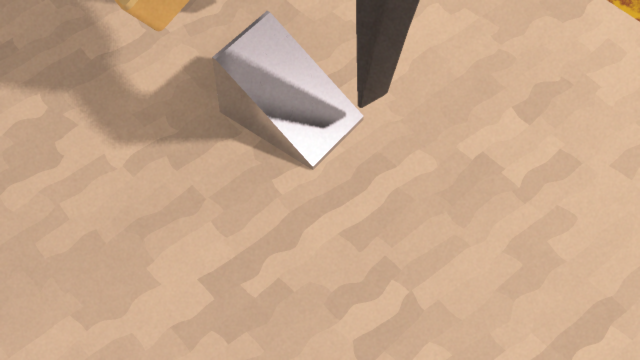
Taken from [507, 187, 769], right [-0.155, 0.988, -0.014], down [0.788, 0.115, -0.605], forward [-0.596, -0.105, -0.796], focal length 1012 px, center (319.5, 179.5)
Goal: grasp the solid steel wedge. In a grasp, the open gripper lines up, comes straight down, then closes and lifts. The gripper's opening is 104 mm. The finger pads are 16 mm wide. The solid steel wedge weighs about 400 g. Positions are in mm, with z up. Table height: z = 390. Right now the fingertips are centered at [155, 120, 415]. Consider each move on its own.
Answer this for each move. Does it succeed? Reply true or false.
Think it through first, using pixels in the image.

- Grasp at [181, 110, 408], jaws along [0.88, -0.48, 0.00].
Open fingertips: [207, 149] and [342, 21]
Their height above the table: 18 mm
Way in: clear.
The fingers overlap it by 13 mm from their tips.
Width at the pads: 39 mm
Once gripped, the pads press on it head-on.
Weight: about 400 g
Center of mass: [276, 89], 0 mm horizontally from the middle of where it's gripped
The pads can hold that.
Answer: true

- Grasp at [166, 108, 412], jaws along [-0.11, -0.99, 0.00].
Open fingertips: [179, 34] and [382, 73]
Their height above the table: 22 mm
Way in: clear.
The fingers overlap it by 17 mm from their tips.
They meet a corner or a slope.
That's too steep for friction to hold.
Answer: false

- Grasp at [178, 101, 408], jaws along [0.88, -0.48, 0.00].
Open fingertips: [189, 141] and [325, 15]
Their height above the table: 18 mm
Way in: clear.
The fingers overlap it by 19 mm from their tips.
Width at the pads: 39 mm
Once gripped, the pads press on it head-on.
Weight: about 400 g
Center of mass: [276, 89], 10 mm horizontally from the middle of where it's gripped
The pads can hold that.
Answer: true
